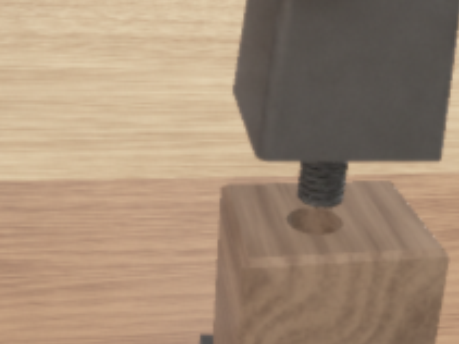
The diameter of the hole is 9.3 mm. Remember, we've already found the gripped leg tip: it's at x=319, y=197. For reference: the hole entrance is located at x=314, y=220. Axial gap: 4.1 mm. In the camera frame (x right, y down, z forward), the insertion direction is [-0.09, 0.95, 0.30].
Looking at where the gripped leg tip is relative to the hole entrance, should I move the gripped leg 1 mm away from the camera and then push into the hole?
Not yet. That move goes the wrong way. Tilt the gripped leg's top 2° left and 3° away from the camera, pivoting on its lower end. Shift the gripped leg 1 mm toward the camera. Then guide it straight in.
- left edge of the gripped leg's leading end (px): x=296, y=194
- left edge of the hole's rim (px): x=286, y=217
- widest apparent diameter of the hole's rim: 56 px
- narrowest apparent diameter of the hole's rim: 26 px
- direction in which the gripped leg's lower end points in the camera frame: [-0.13, 0.93, 0.35]
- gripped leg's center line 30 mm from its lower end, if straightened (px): x=337, y=18
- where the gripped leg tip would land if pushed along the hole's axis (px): x=317, y=219
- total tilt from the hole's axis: 3°
